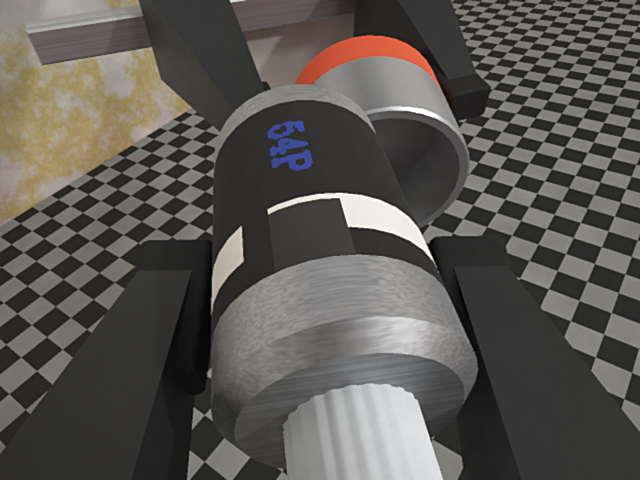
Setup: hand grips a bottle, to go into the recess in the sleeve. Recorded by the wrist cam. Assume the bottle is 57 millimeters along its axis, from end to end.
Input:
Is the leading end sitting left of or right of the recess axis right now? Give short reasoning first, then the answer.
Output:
Leading end at [296, 154], recess at [382, 183]
Gap along the axis ≈ 1.3 mm
Pushed straight in, it lands at [295, 149]
Its miss has a component of 79.5 px left
Scale that way ≈ 6.01 px/mm
Offset = 79.5 / 6.01 = 13.2 mm
So: left

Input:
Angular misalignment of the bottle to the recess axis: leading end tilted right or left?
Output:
left

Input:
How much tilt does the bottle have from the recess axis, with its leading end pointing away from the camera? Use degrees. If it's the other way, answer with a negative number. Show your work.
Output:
If it were straight, the bottle would be seen about 38° from end-on
It's seen about 33° from end-on
Its rear end leans 38 - 33 = 5° closer to the camera, so its leading end points farther from the camera
So: 5

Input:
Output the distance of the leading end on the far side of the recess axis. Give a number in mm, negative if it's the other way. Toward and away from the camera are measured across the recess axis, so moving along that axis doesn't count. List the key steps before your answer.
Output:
Leading end at [296, 154], recess at [382, 183]
Gap along the axis ≈ 1.3 mm
Pushed straight in, it lands at [295, 149]
Its miss has a component of 49.6 px closer to the camera
Scale that way ≈ 4.59 px/mm
Offset = 49.6 / 4.59 = 10.8 mm
So: -10.8

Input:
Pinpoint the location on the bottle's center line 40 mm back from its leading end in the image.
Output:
[342, 376]

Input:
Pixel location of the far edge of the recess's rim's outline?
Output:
[387, 233]

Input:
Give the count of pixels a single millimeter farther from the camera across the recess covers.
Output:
4.2

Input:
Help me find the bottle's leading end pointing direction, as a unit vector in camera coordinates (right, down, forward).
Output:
[-0.15, -0.67, 0.72]

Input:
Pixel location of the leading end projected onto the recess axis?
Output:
[384, 188]

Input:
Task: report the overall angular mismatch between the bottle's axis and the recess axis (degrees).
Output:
6°
